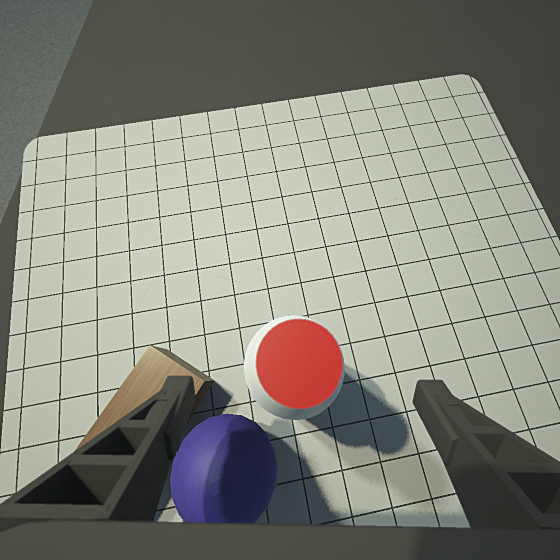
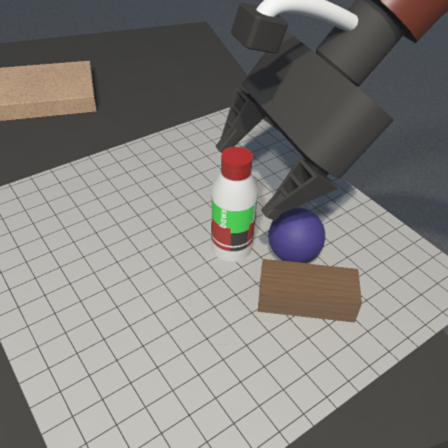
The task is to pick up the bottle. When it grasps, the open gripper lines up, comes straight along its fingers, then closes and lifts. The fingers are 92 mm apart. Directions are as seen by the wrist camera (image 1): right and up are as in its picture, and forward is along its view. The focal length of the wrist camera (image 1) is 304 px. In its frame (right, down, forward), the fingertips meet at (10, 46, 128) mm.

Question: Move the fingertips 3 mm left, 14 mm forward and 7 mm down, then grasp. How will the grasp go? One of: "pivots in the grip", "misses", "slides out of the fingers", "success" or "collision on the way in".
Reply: success

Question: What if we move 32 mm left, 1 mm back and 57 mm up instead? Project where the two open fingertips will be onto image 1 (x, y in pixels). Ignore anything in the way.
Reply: (117, 253) and (338, 256)

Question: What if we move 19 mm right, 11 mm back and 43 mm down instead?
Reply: (236, 508) and (476, 513)
